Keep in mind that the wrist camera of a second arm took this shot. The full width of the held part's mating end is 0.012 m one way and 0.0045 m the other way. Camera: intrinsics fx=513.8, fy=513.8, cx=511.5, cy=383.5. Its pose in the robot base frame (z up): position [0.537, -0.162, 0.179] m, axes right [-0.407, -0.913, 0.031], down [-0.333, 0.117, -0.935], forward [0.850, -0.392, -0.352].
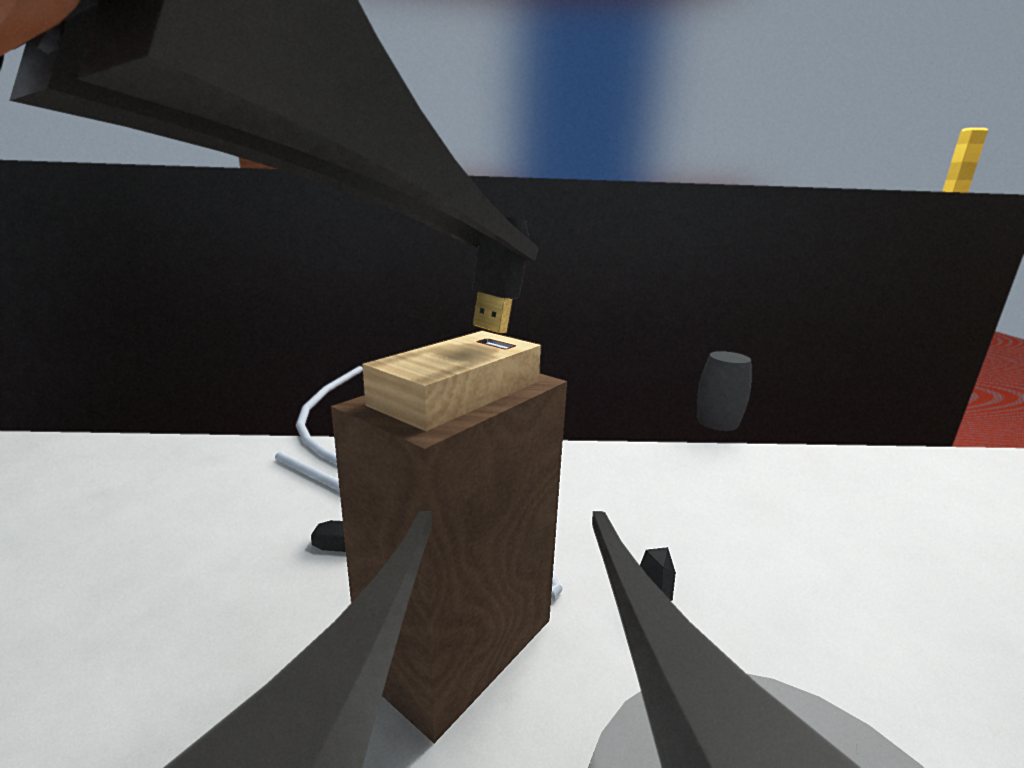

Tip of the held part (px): (489, 328)
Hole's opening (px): (496, 343)
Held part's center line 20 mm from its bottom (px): (499, 270)
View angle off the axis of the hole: 74°
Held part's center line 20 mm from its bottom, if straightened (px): (490, 270)
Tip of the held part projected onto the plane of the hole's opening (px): (489, 345)
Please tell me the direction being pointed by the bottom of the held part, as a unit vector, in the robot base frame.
[-0.01, 0.16, -0.99]
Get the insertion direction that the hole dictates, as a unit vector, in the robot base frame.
[0.00, 0.00, -1.00]
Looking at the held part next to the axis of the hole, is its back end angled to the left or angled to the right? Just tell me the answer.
Right
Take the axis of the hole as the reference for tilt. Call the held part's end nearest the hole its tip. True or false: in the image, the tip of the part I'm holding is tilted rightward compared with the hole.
False
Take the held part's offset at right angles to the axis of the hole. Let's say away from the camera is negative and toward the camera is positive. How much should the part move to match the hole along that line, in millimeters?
-2.8 mm
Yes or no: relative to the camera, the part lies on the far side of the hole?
No
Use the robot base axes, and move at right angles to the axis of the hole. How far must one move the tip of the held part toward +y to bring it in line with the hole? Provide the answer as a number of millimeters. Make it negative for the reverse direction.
-3.3
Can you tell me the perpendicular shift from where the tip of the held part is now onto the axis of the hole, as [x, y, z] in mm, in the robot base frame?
[1.7, -3.3, 0.0]
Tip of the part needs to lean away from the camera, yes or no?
Yes
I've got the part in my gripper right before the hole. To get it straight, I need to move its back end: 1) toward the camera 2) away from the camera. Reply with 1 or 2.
1
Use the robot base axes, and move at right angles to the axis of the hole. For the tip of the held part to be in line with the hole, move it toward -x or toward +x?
+x
